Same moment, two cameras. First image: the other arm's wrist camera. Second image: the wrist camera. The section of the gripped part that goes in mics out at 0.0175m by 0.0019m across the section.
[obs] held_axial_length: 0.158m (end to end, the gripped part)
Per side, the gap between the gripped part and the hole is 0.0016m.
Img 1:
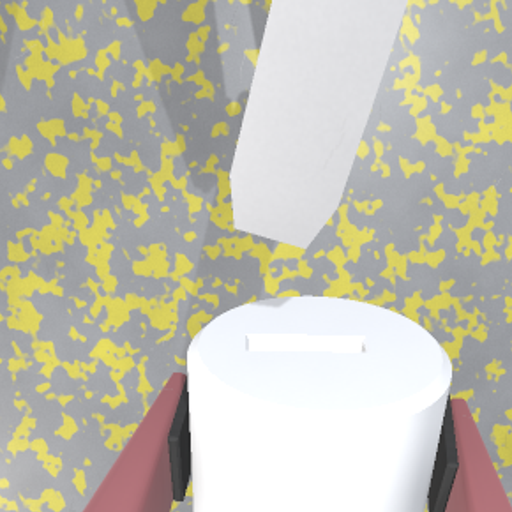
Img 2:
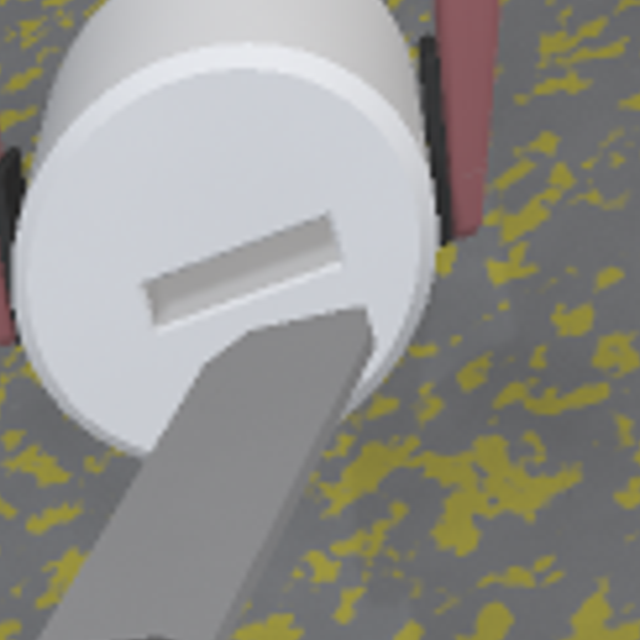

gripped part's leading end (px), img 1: (270, 237)
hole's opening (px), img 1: (307, 342)
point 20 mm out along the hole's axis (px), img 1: (314, 231)
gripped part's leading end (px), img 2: (306, 322)
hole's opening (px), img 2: (240, 275)
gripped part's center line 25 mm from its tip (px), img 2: (245, 433)
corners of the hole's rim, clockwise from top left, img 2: (143, 287), (328, 218), (339, 263), (156, 329)
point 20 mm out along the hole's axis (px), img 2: (238, 345)
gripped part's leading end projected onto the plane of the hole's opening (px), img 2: (304, 257)
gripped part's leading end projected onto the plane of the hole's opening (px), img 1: (267, 340)

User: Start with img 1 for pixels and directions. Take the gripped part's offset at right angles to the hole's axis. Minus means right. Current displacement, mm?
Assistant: 7 mm

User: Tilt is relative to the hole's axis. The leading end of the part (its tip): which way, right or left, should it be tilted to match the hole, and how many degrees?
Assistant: Right, 14°

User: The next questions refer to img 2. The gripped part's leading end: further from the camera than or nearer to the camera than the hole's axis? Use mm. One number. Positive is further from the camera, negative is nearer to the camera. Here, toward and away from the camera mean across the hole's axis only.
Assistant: -1
